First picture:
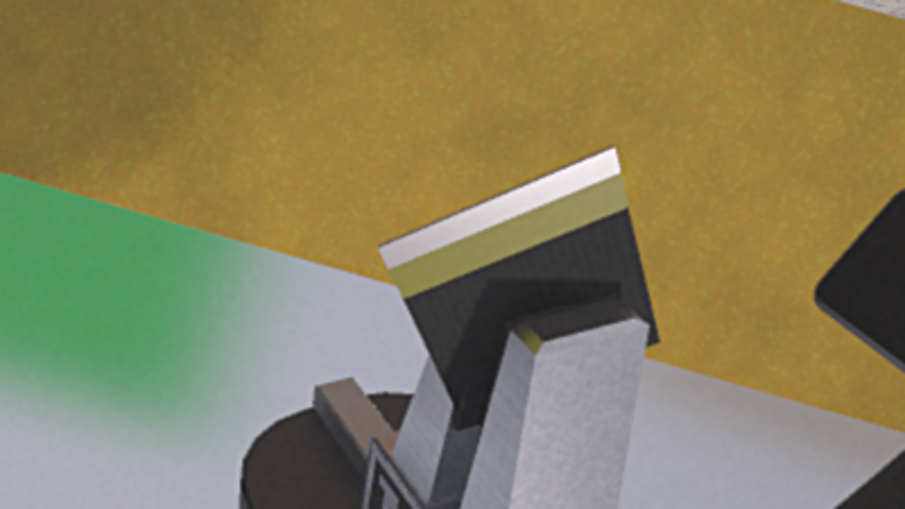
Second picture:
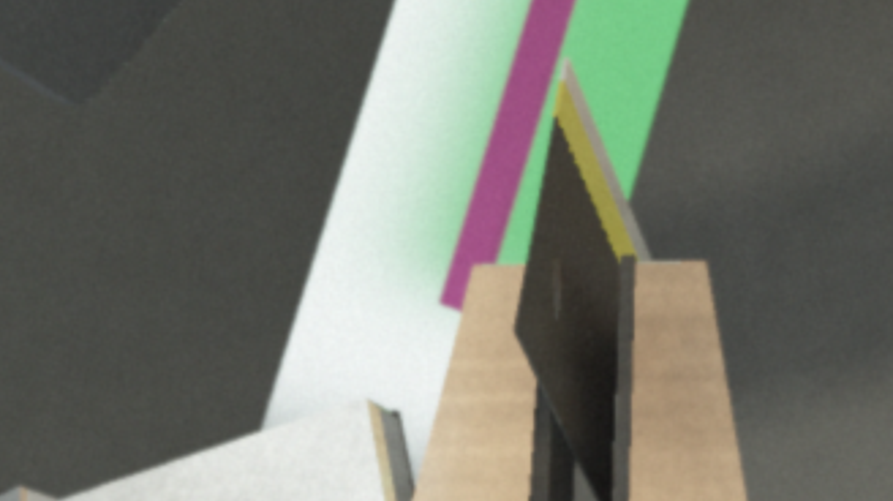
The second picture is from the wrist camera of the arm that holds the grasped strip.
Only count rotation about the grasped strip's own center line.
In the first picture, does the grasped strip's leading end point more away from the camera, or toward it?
Toward

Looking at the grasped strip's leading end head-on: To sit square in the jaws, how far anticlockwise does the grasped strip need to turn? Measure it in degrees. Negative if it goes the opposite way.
+15

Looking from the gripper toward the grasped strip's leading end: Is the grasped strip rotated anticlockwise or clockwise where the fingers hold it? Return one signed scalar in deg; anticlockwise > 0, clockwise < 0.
+15

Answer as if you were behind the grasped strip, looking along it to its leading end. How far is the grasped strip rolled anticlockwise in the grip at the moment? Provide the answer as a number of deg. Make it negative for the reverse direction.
+15
